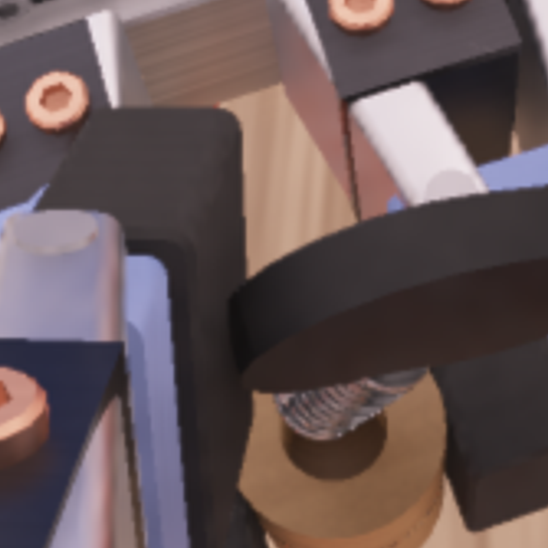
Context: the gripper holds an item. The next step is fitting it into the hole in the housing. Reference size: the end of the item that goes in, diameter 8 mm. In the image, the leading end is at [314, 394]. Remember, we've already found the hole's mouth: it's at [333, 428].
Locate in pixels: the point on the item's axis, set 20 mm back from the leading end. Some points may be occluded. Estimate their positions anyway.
[436, 307]

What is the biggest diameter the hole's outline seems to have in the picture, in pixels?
108

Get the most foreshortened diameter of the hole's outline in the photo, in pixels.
104

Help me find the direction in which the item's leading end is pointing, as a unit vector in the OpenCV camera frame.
[-0.51, 0.34, 0.79]

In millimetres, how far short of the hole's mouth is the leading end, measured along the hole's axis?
Can't tell exactly when looking along the axis: roughly 0 to 12 mm. A side view would help.

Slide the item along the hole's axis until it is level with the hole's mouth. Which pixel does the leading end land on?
[318, 407]

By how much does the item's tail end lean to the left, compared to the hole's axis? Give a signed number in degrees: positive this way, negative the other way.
-30

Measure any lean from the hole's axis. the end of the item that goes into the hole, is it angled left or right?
left

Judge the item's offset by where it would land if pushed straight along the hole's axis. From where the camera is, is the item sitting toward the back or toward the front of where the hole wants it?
back

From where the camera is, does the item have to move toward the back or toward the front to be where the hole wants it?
front
